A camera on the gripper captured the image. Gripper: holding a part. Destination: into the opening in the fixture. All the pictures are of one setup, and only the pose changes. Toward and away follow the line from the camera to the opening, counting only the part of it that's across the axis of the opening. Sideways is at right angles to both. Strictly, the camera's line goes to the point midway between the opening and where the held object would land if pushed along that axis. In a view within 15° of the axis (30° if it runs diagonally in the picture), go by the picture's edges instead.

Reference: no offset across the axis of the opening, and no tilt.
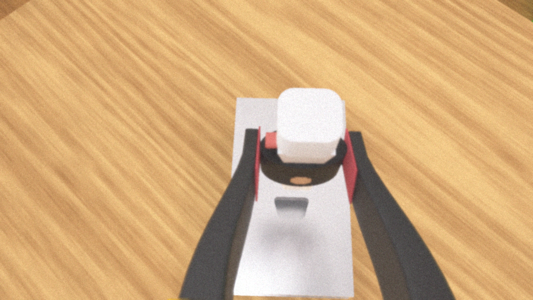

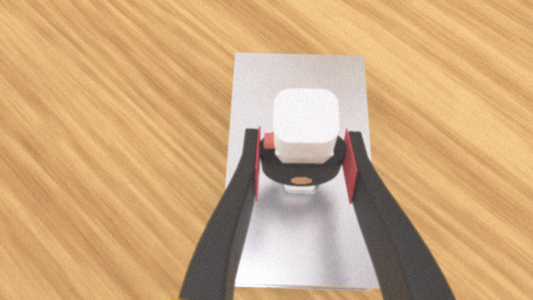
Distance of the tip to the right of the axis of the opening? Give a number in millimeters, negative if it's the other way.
-1.1
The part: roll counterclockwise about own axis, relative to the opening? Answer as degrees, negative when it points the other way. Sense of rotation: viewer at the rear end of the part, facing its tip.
0
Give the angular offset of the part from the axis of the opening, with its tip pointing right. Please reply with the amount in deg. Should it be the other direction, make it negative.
+2
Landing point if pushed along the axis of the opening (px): x=298, y=182

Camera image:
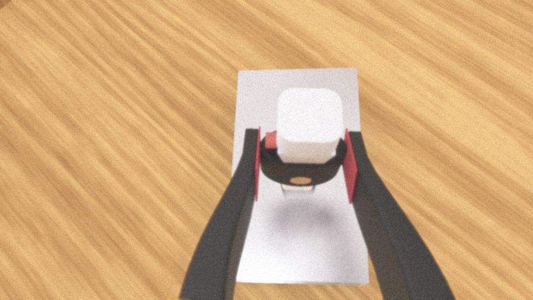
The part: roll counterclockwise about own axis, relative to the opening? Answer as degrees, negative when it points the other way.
0
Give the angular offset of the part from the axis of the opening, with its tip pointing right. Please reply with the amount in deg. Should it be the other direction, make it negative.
-5
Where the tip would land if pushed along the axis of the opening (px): x=298, y=194

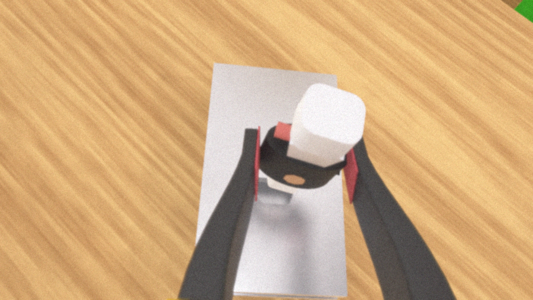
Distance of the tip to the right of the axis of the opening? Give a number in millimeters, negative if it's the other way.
+1.3
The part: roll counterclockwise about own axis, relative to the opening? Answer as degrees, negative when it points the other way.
-11
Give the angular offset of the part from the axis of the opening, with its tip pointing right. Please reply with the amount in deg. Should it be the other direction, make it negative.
-5
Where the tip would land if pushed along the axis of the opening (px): x=278, y=190

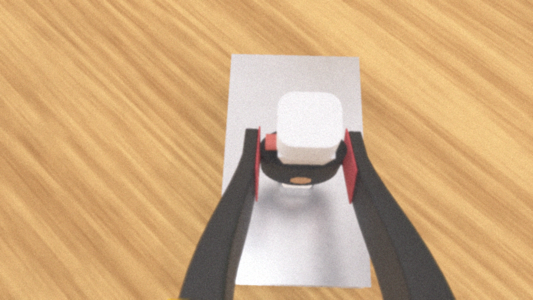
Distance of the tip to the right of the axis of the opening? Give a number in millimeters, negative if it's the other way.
-0.2
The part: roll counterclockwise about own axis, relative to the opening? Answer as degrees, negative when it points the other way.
0
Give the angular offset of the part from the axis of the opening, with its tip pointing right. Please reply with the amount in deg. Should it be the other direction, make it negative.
0
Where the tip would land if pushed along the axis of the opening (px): x=295, y=182

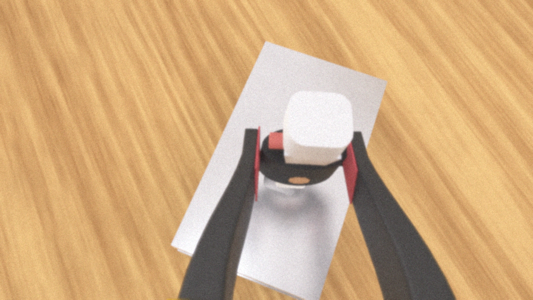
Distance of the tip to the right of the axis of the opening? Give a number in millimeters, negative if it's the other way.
+3.9
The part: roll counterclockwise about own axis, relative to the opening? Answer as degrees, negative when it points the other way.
+19
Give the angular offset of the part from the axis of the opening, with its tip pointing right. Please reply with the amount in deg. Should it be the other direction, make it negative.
-5
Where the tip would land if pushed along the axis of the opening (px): x=289, y=181

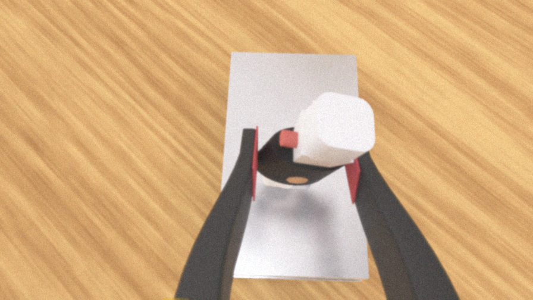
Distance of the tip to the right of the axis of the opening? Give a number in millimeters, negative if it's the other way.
-8.5
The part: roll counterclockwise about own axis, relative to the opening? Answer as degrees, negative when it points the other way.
0
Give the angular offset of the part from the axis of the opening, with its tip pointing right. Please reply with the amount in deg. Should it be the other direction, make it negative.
-19
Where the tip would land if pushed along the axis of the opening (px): x=276, y=184

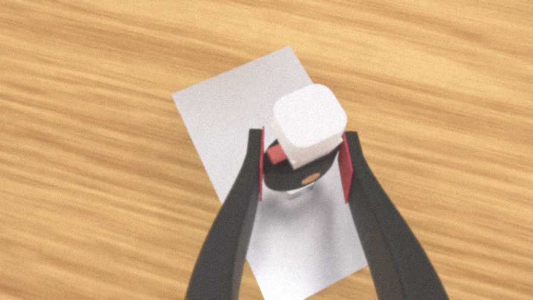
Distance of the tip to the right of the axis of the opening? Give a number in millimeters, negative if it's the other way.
+0.1
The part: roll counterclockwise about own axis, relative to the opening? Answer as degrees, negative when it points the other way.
0
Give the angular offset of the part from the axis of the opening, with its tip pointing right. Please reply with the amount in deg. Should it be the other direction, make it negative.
0
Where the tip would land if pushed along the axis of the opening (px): x=296, y=183
